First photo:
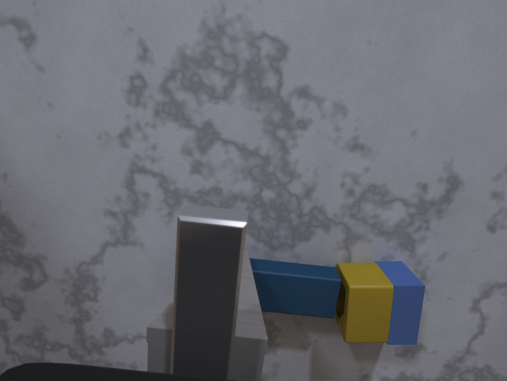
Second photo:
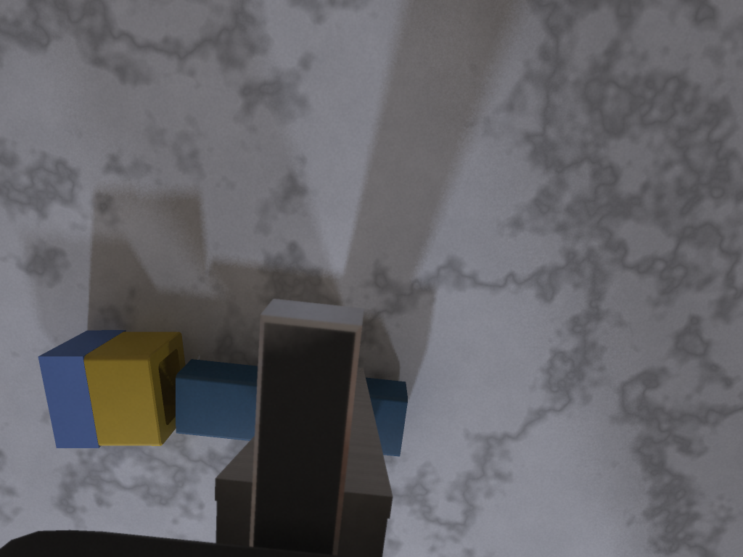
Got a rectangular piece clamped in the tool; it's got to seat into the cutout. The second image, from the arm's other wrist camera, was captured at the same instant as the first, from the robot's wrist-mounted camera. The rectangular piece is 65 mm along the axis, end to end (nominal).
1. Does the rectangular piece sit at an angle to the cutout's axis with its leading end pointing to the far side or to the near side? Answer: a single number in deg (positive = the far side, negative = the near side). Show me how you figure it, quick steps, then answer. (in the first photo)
If it were straight, the rectangular piece would be seen about 77° from end-on
It's seen about 73° from end-on
Its rear end leans 77 - 73 = 4° to the near side, so its leading end points to the far side
=> 4
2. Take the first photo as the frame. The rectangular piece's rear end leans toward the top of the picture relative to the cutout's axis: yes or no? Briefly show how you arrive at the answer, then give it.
Leading end at (333, 292)
30 mm back along its center line: (266, 285)
If it were straight, that would be at (265, 292)
The difference has a component of 7.4 px toward the top of the picture
At about 2.4 px/mm, that's 7.4 / 2.4 = 3.1 mm
Its rear end leans asin(3.1 / 30) = 6° that way, so its leading end points toward the bottom of the picture
=> Yes
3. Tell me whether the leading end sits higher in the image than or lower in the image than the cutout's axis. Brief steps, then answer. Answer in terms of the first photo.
Leading end at (333, 292), cutout at (340, 301)
Gap along the axis ≈ 2.8 mm
Pushed straight in, it lands at (340, 292)
Its miss has a component of 8.9 px toward the top of the picture
Scale that way ≈ 2.43 px/mm
Offset = 8.9 / 2.43 = 3.7 mm
=> Higher
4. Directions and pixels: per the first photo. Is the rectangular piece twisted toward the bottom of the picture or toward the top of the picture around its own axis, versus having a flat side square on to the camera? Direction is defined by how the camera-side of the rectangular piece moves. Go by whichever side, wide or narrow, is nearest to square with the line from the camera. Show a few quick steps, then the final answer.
Across its leading end, its midline runs from (330, 311) to (337, 272)
Square to the camera, that would run from (333, 315) to (334, 269)
So it's rolled about 31° toward the bottom of the picture
=> Down
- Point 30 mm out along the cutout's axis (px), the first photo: (272, 301)
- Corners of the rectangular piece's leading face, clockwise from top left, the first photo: (334, 266), (341, 280), (333, 319), (327, 303)
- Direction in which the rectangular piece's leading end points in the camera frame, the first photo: [0.99, 0.11, 0.01]
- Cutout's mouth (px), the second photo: (172, 386)
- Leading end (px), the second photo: (184, 395)
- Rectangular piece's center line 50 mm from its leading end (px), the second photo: (351, 412)
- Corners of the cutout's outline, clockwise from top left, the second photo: (157, 364), (177, 347), (184, 405), (166, 427)
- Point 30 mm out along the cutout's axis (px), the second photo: (273, 386)
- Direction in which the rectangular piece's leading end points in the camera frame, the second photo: [-0.99, -0.11, -0.01]
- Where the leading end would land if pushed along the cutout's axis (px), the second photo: (175, 395)
